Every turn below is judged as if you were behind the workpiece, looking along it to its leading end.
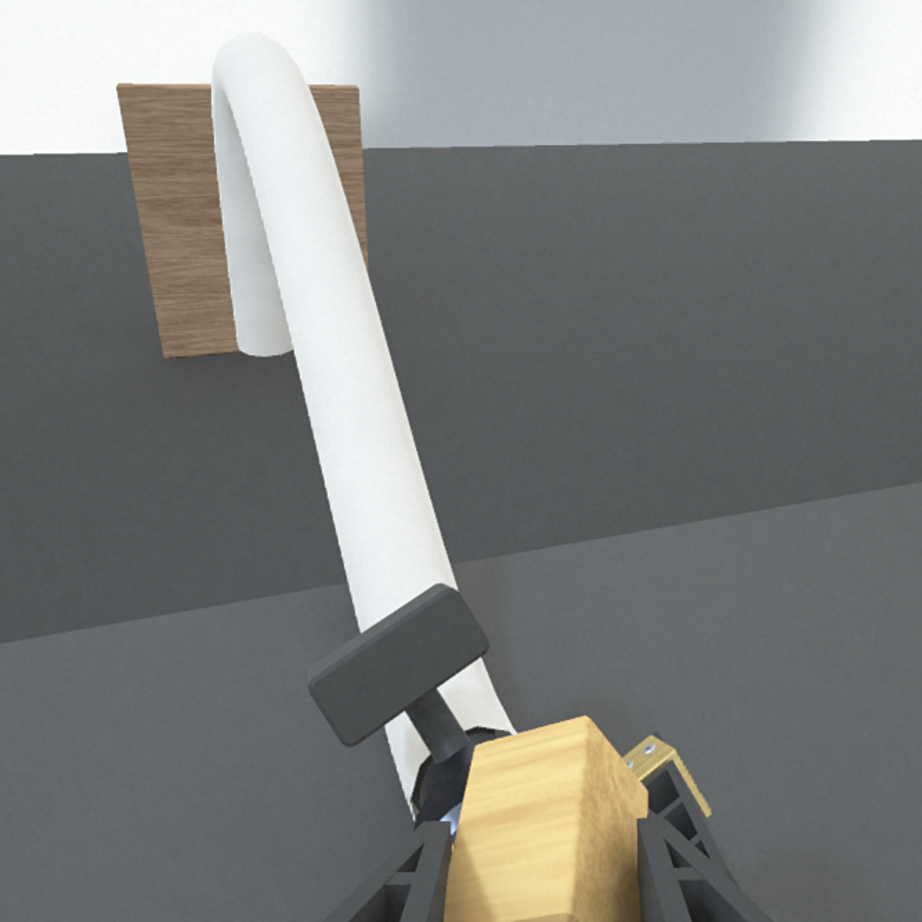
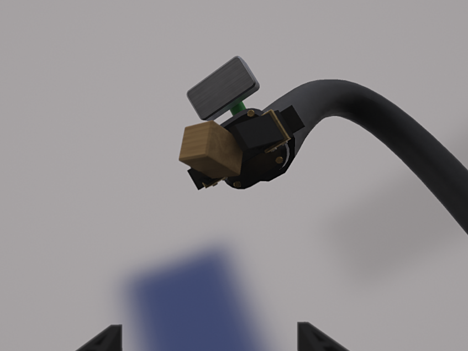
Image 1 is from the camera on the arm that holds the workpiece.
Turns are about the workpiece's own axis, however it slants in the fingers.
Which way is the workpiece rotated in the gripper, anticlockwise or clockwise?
Anticlockwise
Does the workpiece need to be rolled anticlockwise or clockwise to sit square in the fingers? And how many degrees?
Clockwise, 30°
